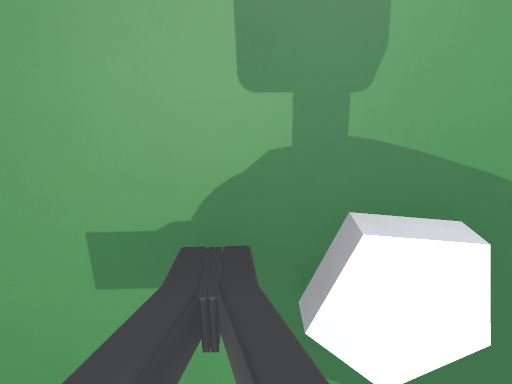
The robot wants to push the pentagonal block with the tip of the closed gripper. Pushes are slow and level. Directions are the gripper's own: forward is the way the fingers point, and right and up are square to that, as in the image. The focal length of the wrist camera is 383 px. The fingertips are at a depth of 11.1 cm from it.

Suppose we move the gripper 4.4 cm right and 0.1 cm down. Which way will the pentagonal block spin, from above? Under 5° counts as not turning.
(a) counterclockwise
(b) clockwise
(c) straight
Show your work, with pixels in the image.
The push goes from [216, 270] to [365, 269].
In the image, it goes mostly right.
The center of mass is at [396, 298]. Projected to the push's height, it's at [400, 303].
The push's line passes above the center of mass.
Pushing right, above the center of mass, turns it clockwise.
Answer: b
